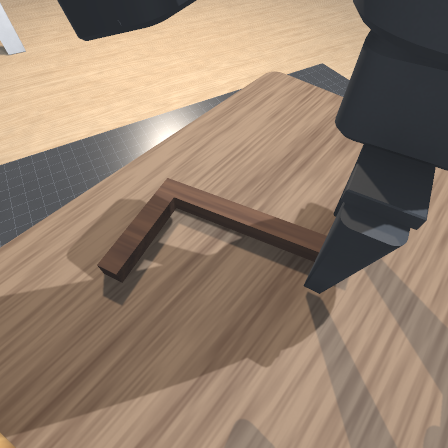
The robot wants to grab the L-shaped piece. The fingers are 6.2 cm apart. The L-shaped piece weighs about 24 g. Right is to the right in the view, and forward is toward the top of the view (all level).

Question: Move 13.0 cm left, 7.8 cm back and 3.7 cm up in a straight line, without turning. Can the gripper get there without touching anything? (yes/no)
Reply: no
